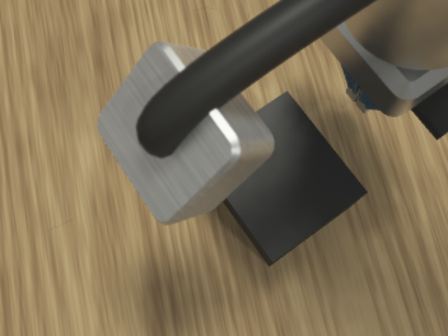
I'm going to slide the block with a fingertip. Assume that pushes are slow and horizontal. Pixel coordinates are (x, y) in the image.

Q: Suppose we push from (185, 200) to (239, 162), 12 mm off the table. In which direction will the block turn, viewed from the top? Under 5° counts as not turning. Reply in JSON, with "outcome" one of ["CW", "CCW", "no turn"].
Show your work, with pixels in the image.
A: In the image, it goes mostly right.
The center of mass is at (277, 182).
The push's line passes above the center of mass.
Pushing right, above the center of mass, turns it clockwise.
Answer: {"outcome": "CW"}
